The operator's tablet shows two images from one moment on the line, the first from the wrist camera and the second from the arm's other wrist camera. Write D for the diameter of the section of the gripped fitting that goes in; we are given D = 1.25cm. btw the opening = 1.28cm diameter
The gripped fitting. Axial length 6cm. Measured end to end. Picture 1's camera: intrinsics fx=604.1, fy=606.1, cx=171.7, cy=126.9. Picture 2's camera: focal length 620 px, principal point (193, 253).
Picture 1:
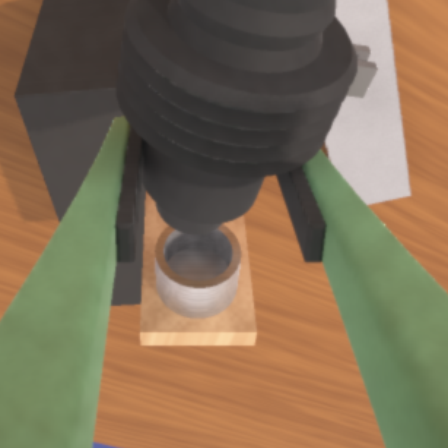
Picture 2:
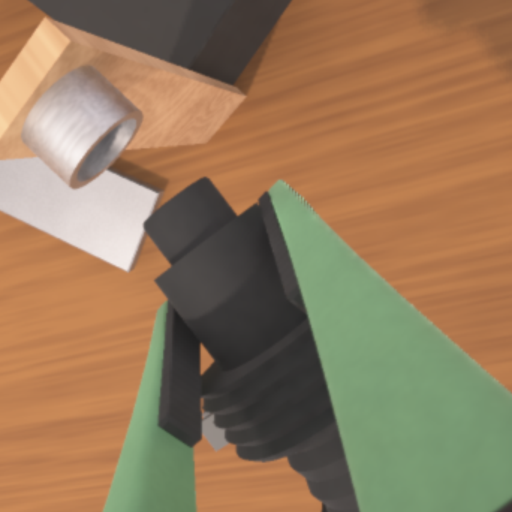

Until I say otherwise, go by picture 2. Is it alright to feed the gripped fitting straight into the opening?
Not yet. Tilt the gripped fitting's tail end 9° up in the image and 2° towards the camera, pivoting on its leading end. Shift the gripped fitting 1.5 mm down in the image and 0.7 mm away from the camera. Then guide it straight in.
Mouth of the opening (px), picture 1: (198, 250)
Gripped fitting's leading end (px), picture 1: (190, 206)
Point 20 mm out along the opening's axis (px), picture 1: (201, 176)
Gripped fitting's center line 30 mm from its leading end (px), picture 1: (232, 66)
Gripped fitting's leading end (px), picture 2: (174, 200)
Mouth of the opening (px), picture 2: (107, 150)
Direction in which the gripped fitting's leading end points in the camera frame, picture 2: [-0.60, -0.80, 0.01]
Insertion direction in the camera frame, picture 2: [-0.72, -0.69, 0.05]
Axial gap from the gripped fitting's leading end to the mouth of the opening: 12.9 mm
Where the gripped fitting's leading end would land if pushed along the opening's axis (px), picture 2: (112, 142)
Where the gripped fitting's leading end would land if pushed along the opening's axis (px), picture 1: (189, 251)
